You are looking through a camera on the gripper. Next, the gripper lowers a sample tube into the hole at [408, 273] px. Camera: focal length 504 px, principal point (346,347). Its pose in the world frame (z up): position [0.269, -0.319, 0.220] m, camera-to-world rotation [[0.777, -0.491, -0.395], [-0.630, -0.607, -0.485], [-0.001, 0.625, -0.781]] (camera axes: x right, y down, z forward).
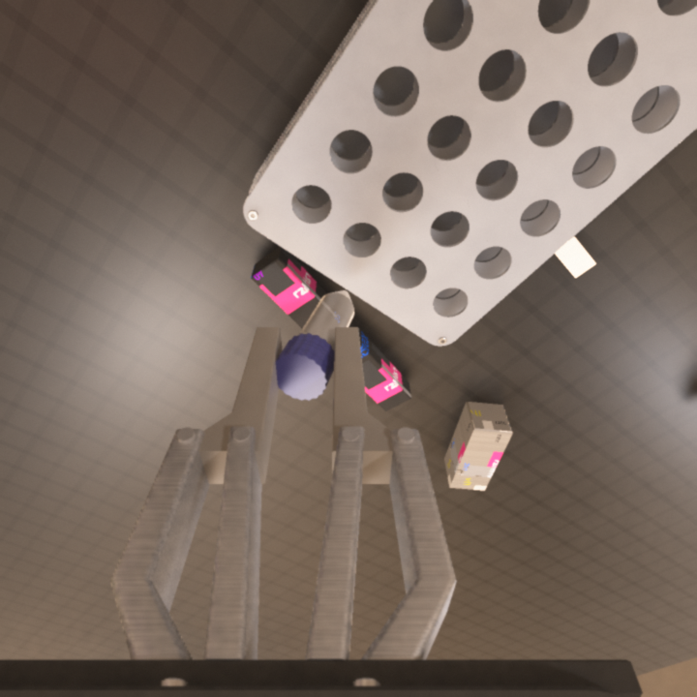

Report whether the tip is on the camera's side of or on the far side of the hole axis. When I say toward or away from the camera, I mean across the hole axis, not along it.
far side
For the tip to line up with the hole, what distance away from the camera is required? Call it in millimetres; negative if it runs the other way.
-2.6
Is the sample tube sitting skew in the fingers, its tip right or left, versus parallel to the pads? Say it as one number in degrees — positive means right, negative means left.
14
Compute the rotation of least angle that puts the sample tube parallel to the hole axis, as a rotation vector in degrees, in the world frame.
[13, 7, 0]
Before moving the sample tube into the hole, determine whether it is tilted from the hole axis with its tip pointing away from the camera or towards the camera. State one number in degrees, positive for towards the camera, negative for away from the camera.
-7
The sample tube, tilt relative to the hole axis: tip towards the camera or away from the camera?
away
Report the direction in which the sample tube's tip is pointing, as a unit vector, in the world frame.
[0.12, -0.22, -0.97]
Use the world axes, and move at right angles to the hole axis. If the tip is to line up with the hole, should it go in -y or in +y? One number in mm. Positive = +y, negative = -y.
-13.0
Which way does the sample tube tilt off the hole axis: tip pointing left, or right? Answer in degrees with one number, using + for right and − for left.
13
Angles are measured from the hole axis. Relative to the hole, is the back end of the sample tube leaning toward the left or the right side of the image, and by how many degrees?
Toward the left side, 13 degrees
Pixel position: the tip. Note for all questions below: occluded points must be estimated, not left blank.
(344,294)
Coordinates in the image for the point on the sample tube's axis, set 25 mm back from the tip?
(328,323)
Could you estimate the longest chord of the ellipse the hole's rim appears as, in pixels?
37
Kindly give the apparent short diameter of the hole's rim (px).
32
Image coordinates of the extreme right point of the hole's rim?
(426,271)
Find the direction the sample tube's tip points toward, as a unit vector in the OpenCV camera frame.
[0.24, -0.53, 0.81]
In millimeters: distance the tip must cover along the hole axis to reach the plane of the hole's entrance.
8.2 mm
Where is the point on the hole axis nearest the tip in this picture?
(410,283)
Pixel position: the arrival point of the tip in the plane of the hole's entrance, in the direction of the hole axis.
(344,284)
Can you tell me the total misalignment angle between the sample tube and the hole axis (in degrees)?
15
